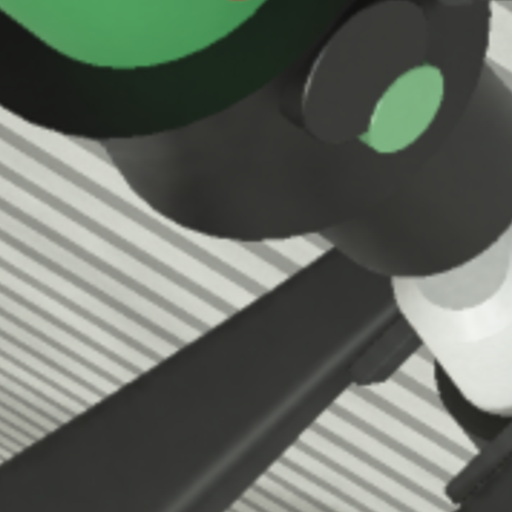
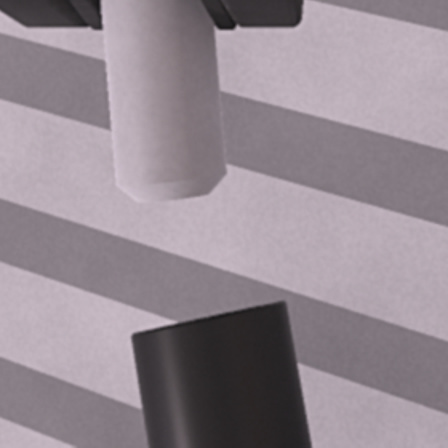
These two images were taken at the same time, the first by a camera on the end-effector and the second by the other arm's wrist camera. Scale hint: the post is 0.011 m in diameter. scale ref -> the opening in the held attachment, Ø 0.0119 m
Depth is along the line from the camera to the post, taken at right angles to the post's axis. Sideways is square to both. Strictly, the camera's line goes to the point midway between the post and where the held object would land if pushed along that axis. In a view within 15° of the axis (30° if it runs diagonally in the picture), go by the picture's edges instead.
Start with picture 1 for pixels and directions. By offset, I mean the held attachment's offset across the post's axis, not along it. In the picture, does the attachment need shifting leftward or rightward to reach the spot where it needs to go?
It needs shifting leftward.

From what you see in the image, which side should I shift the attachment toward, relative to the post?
The left

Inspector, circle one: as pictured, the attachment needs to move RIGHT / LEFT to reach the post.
Left

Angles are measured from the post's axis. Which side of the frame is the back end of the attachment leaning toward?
Left

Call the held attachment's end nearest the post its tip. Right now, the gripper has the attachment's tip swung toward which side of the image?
Right

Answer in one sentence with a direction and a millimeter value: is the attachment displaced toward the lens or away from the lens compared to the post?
It is displaced 2.4 mm away from the lens.

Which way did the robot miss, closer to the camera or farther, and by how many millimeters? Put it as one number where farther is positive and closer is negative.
+2.4 mm

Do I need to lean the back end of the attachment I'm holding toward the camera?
Yes.

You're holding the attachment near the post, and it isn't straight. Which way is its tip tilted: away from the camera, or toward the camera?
toward

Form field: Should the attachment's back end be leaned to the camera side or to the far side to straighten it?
The back end should be leaned 6° to the camera side.
